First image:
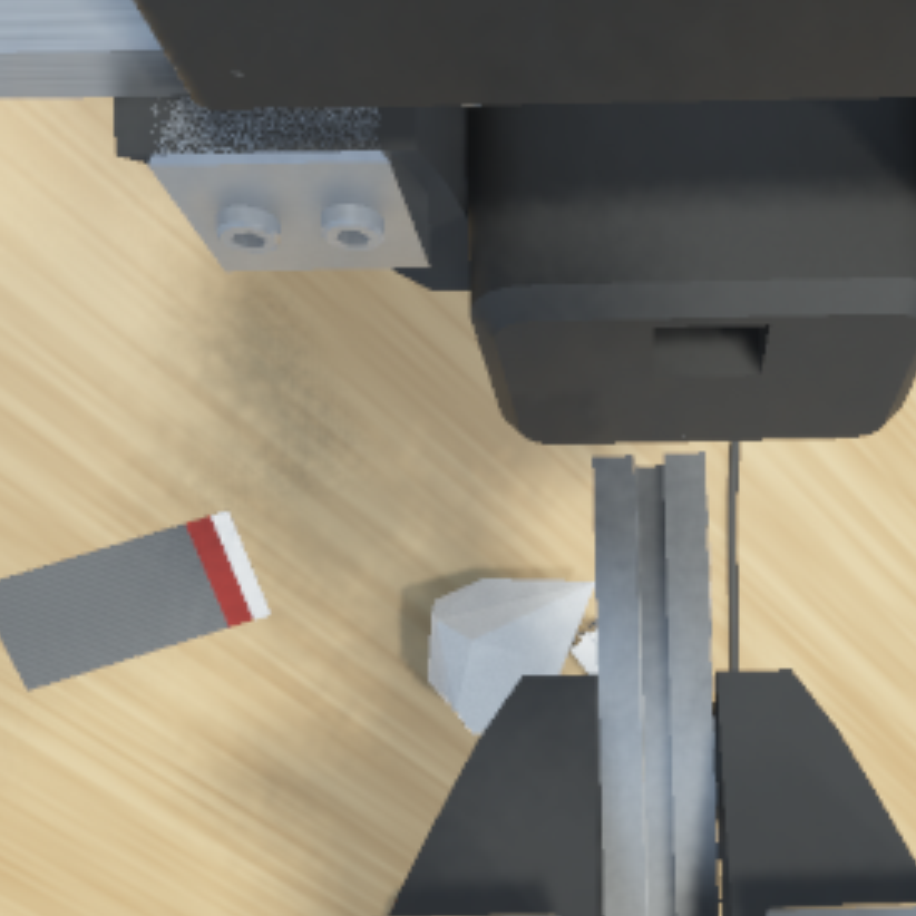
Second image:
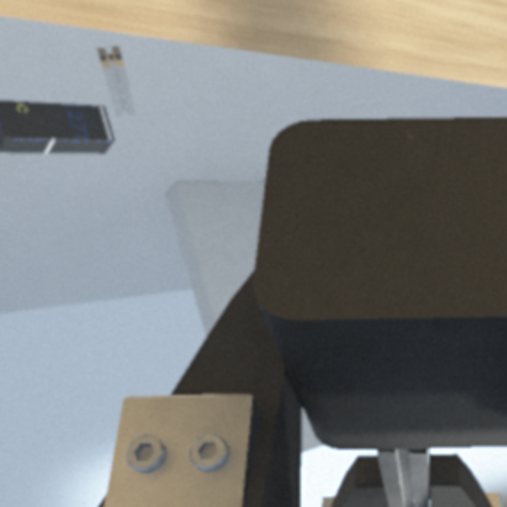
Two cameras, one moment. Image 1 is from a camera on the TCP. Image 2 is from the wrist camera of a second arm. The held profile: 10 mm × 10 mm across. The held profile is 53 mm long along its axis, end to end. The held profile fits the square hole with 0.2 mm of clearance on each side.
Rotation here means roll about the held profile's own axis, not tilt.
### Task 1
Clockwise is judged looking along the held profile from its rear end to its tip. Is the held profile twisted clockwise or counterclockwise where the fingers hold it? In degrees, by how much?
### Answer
counterclockwise, 4°
